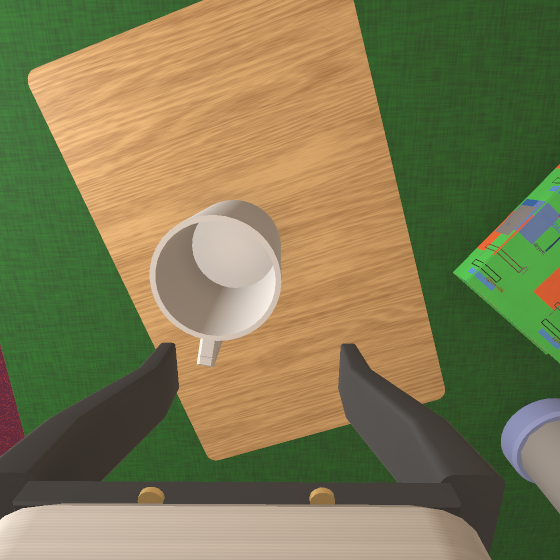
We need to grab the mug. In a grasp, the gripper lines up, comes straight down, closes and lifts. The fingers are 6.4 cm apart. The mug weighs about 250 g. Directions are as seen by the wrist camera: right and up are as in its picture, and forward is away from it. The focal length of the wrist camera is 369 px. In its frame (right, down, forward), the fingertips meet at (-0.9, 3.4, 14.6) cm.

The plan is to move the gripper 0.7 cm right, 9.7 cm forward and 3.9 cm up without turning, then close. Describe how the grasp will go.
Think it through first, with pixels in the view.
Open fingertips: (229, 272) and (326, 272)
Their height above the table: 8.3 cm
Way in: clear.
The fingers overlap it by 1.9 cm from their tips.
Width at the pads: 0.4 cm
Once gripped, the pads press on it about 5° from head-on.
Weight: about 250 g
Center of mass: (227, 266), 4.0 cm horizontally from the middle of where it's gripped
The pads can hold that.
Answer: It's held firmly, and lifts cleanly.

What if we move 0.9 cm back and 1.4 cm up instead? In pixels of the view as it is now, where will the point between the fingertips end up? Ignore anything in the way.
(256, 334)

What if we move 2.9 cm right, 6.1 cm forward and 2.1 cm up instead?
(316, 303)
